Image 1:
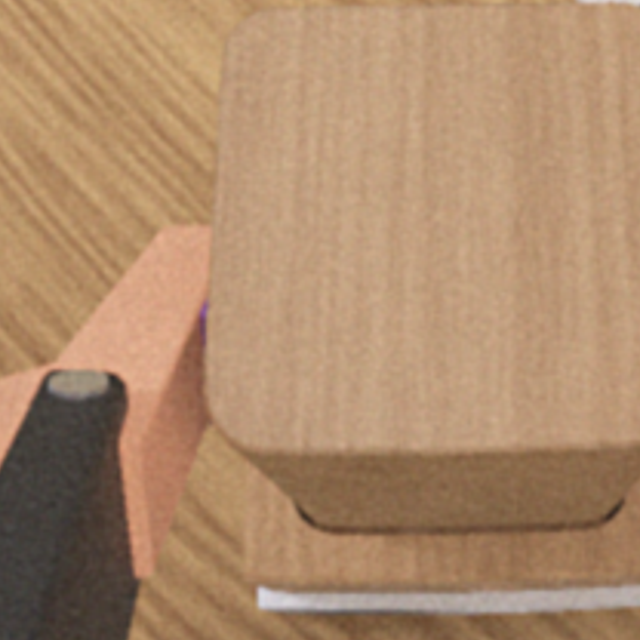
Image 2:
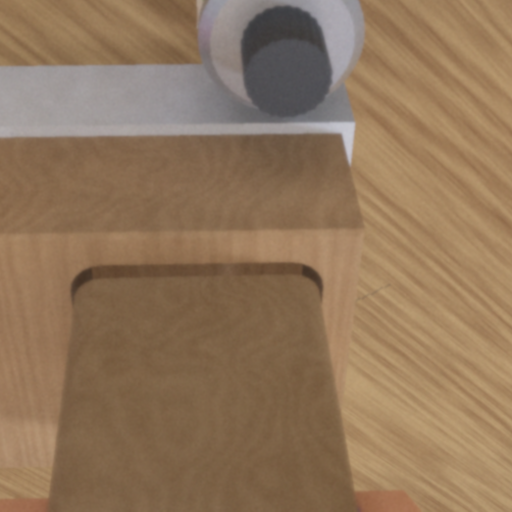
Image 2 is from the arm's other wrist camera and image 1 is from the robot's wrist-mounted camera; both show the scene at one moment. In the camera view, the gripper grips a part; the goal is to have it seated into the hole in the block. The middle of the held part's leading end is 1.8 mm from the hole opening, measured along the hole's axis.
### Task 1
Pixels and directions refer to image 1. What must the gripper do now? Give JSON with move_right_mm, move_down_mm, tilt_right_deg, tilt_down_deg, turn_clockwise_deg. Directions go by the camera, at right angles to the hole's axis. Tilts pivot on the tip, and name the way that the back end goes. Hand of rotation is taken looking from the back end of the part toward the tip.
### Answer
{"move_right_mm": 0.0, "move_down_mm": 0.2, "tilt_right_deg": 0, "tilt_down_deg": 0, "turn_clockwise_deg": 0}
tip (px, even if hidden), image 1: (457, 370)
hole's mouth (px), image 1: (457, 374)
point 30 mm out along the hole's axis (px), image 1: (456, 319)
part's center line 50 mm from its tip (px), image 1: (451, 265)
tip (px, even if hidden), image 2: (198, 361)
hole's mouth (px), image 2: (198, 354)
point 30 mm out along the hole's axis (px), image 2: (200, 492)
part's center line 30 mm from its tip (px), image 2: (201, 501)
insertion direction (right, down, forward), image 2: [-0.03, -0.63, 0.78]
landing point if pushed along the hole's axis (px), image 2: (198, 354)
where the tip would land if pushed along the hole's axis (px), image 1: (457, 372)
